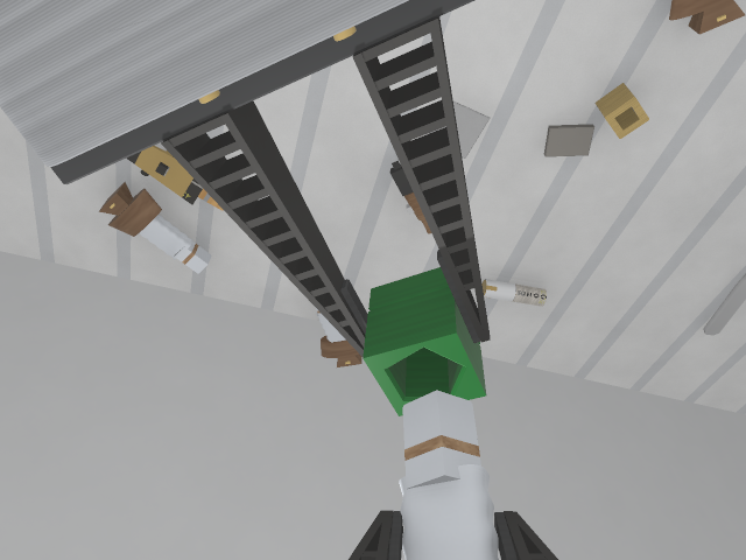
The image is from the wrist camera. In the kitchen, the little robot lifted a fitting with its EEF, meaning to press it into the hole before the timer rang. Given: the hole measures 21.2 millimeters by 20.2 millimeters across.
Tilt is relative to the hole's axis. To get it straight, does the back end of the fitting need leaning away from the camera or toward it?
Toward the camera

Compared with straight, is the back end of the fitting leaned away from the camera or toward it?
Away from the camera

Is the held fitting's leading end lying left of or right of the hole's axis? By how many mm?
Right, 3.0 mm

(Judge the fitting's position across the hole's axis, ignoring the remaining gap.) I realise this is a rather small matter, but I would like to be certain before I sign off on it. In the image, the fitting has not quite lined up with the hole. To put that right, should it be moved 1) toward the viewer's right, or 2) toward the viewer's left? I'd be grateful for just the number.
2

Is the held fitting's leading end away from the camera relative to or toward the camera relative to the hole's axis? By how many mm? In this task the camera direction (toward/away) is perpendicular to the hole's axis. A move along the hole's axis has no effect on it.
Toward, 2.7 mm

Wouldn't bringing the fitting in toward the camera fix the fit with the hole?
No

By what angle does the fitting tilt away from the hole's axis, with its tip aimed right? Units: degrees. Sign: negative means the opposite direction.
-3
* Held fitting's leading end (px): (437, 408)
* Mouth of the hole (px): (425, 377)
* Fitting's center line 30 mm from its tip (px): (448, 524)
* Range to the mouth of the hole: 16.5 cm
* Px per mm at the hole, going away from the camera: 2.4
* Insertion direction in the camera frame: [0.07, -0.60, 0.79]
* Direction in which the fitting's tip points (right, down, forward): [0.00, -0.73, 0.68]
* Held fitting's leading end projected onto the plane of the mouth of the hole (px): (436, 370)
